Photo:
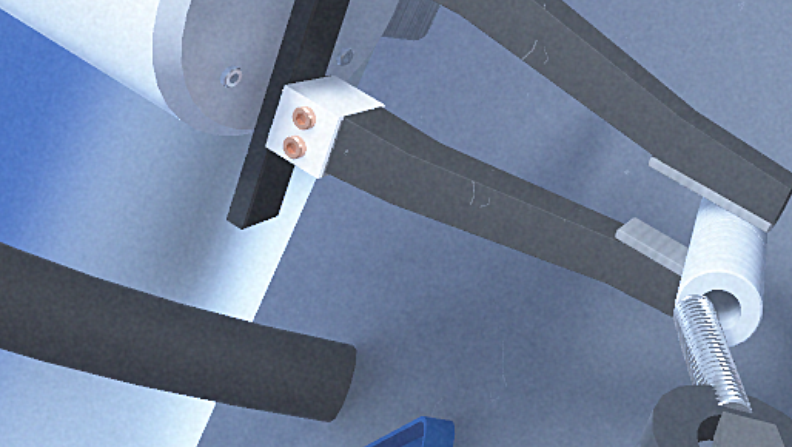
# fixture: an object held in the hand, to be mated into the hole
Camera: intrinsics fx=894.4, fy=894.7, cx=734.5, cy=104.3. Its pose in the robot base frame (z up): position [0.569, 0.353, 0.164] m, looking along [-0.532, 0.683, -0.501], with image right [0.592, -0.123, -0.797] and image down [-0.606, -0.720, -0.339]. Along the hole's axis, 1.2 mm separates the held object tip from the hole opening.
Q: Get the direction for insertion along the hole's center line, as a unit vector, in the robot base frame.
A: [-0.31, 0.85, -0.43]
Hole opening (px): (718, 310)
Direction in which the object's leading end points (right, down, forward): [-0.22, -0.33, 0.92]
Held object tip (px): (693, 311)
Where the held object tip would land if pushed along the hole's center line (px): (694, 308)
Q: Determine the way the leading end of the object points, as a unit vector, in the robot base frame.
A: [-0.42, 0.89, -0.18]
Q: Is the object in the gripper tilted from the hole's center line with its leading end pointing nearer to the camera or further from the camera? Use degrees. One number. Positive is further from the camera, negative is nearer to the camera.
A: -1
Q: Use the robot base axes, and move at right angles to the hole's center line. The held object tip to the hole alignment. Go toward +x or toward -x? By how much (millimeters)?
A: +x, 3 mm
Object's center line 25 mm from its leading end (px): (720, 396)
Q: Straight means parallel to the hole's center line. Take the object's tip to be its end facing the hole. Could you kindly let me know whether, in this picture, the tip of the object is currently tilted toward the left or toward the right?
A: The tip is tilted toward the left.
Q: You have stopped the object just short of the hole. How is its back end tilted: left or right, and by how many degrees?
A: Right, 16°
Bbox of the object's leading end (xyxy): [672, 293, 713, 329]
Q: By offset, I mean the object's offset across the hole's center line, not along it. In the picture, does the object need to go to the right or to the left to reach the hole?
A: It needs to go to the right.
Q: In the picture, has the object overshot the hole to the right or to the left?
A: It has overshot to the left.
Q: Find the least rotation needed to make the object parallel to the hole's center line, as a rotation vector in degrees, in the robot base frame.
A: [-14, -7, -5]
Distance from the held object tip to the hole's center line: 5 mm
